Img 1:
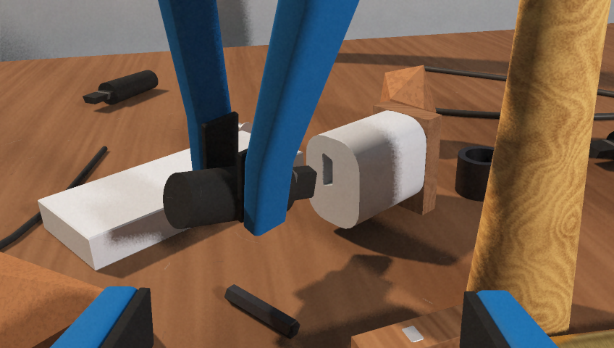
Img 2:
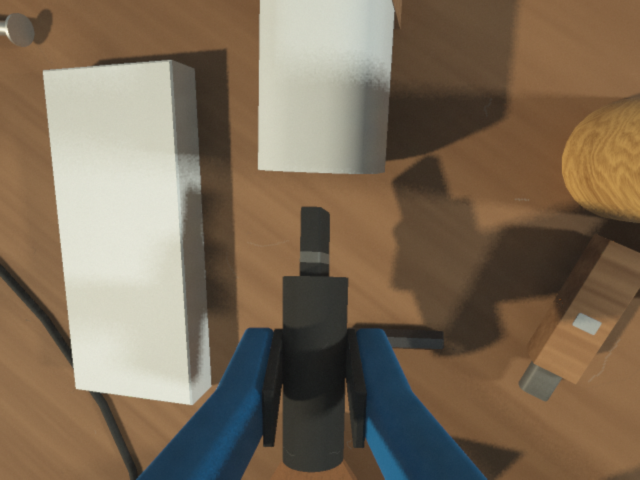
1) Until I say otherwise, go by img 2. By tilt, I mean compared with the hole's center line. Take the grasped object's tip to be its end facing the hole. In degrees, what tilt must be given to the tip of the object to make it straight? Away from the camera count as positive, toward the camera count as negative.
-16°
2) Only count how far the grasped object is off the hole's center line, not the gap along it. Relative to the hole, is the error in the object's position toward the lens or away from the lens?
Away from the lens
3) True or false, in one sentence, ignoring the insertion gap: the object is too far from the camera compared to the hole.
True, it is too far from the camera.
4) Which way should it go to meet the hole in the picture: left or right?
Left
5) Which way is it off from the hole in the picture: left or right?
Right
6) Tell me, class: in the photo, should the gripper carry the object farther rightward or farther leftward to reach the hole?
It should carry it farther leftward.
